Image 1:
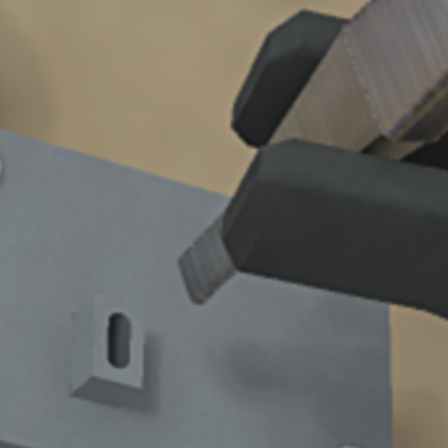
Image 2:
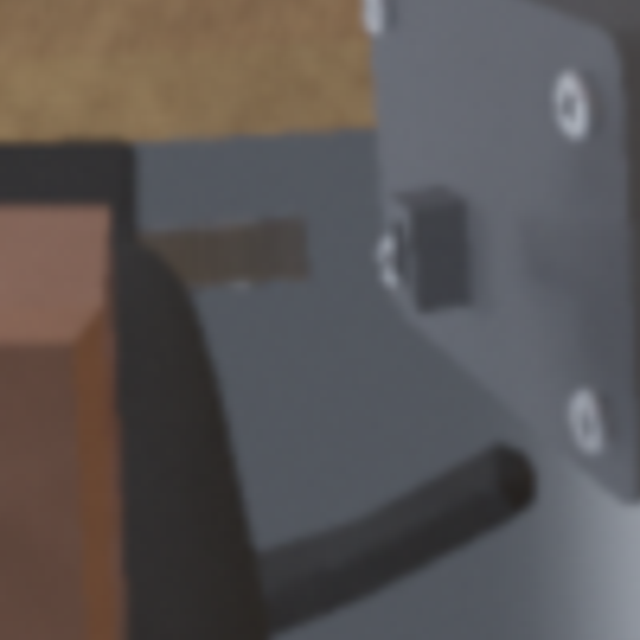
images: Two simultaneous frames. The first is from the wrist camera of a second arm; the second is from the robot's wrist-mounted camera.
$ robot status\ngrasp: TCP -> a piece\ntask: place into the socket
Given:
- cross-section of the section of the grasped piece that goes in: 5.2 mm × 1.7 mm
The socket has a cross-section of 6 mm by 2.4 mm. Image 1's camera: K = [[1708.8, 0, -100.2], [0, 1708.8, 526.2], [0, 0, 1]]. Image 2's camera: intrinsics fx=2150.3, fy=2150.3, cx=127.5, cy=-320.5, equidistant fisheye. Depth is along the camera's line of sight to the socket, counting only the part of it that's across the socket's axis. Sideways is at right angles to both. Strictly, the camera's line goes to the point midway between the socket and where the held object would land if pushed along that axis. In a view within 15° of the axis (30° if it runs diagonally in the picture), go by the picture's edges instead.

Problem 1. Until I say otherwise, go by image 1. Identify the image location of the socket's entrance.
(119, 340)

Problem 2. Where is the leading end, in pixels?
(190, 281)

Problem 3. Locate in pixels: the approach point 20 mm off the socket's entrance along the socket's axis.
(228, 242)

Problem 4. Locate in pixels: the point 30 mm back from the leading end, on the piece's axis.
(390, 82)

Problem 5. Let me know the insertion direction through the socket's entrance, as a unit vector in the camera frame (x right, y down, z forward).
[-0.35, 0.32, 0.88]

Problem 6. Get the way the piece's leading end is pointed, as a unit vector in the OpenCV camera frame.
[-0.36, 0.38, 0.85]

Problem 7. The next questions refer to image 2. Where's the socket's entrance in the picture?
(401, 254)

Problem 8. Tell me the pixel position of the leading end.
(304, 247)

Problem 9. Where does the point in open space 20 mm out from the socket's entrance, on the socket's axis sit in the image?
(156, 294)

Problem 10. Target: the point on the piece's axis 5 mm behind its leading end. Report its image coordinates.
(242, 252)

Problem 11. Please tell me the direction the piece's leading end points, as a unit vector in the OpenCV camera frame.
[0.98, -0.02, 0.22]

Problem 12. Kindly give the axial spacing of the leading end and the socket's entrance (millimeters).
8.6 mm

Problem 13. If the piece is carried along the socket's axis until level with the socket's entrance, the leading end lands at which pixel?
(410, 229)

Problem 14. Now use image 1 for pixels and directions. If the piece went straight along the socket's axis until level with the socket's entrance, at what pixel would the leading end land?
(145, 321)

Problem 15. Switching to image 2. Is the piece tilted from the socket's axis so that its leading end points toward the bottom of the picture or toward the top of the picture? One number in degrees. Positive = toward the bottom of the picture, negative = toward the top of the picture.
4

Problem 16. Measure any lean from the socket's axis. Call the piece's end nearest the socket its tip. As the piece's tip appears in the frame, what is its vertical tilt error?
Tip tilted down

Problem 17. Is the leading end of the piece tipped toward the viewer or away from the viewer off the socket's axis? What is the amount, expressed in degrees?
away, 2 degrees

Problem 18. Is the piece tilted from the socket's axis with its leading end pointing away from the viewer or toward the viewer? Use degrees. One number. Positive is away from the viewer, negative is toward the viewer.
2

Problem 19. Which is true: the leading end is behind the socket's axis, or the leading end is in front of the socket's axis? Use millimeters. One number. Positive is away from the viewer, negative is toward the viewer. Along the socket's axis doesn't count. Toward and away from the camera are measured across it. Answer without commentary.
-3.5

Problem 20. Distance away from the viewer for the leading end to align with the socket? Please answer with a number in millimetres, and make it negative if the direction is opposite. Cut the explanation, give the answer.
3.5

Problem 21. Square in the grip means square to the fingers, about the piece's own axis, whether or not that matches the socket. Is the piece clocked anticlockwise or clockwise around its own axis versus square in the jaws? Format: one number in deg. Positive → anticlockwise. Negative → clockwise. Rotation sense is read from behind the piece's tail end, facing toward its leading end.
24

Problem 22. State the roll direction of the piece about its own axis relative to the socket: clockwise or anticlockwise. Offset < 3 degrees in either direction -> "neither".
anticlockwise

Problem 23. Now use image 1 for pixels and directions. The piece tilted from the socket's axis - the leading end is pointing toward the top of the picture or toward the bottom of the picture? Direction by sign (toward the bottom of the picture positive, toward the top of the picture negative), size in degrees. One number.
2

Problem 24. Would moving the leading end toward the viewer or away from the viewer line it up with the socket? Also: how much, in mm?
toward, 3.9 mm
